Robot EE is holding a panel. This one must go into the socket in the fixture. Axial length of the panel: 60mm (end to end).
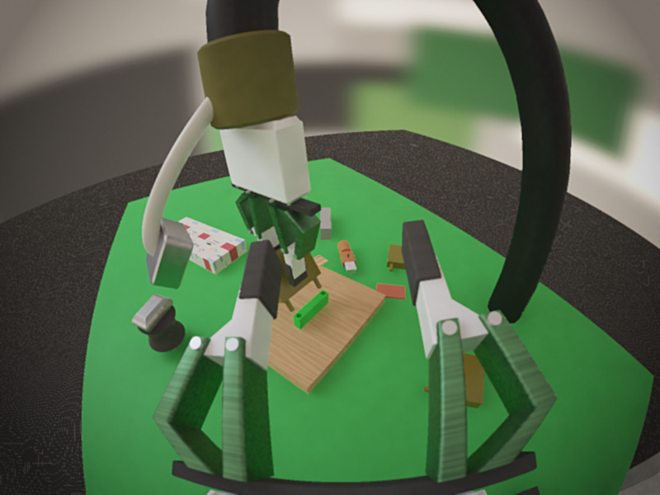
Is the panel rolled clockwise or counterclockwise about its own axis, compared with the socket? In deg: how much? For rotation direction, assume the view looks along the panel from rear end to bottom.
clockwise, 5 deg

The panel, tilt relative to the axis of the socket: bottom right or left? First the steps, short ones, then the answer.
Bottom at (306, 298)
50 mm back along its center line: (283, 258)
If it were straight, that would be at (304, 261)
The difference has a component of 21.5 px left
At about 1.01 px/mm, that's 21.5 / 1.01 = 21.3 mm
Its rear end leans asin(21.3 / 50) = 25° that way, so its bottom points right
Answer: right

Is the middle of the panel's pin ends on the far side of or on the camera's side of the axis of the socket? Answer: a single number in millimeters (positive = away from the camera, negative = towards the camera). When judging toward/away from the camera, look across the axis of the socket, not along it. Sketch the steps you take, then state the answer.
Bottom at (306, 298), socket at (311, 304)
Gap along the axis ≈ 10.1 mm
Pushed straight in, it lands at (307, 305)
Its miss has a component of 1.2 px towards the camera
Scale that way ≈ 0.66 px/mm
Offset = 1.2 / 0.66 = 1.8 mm
Answer: -1.8

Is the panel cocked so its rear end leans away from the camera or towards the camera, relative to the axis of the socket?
away
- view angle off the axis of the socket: 44 deg
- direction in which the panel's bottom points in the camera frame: [0.46, 0.87, 0.17]
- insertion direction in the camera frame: [0.00, 0.84, 0.54]
